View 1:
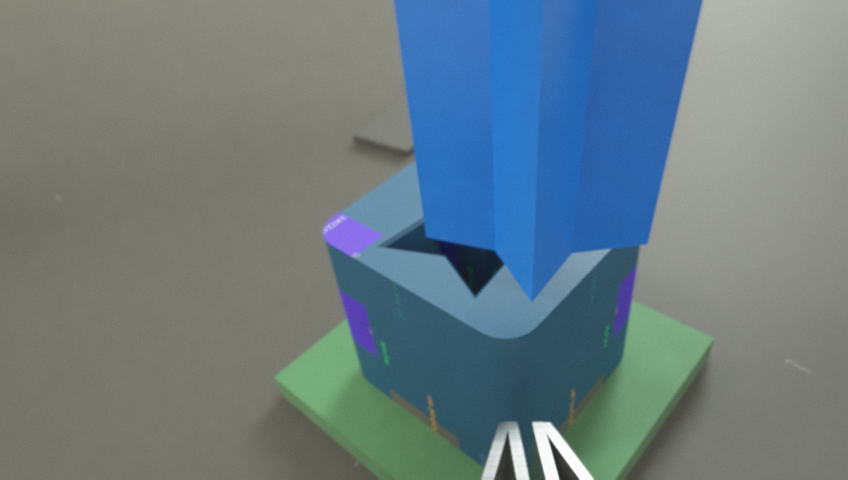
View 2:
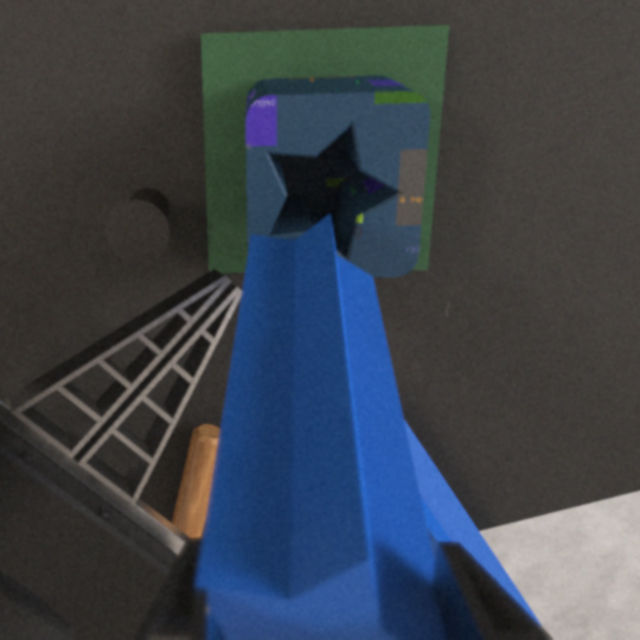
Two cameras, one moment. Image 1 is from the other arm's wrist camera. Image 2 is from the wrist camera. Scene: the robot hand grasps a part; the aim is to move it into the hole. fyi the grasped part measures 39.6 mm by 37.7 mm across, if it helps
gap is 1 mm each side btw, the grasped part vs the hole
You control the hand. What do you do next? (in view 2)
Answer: Tilt the part's rear end 4 deg to the right and 3 deg toward the viewer, pivoting on its tip. Turn it 2 deg anticlockwise, as seen from its rear end. Move the part 13.3 mm to the right and 17.4 mm toward the viewer. Then push it straight in.
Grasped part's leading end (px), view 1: (534, 216)
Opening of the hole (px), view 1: (479, 224)
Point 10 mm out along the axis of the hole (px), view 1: (477, 189)
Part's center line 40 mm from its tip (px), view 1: (542, 13)
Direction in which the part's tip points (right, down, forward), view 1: [0.10, 0.70, 0.71]
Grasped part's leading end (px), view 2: (304, 273)
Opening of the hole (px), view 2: (326, 195)
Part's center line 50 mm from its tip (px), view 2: (305, 353)
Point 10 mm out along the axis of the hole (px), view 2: (329, 202)
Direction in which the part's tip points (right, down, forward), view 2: [0.12, -0.46, 0.88]
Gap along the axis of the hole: 16.7 mm
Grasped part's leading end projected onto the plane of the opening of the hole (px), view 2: (301, 256)
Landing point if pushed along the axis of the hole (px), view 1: (533, 279)
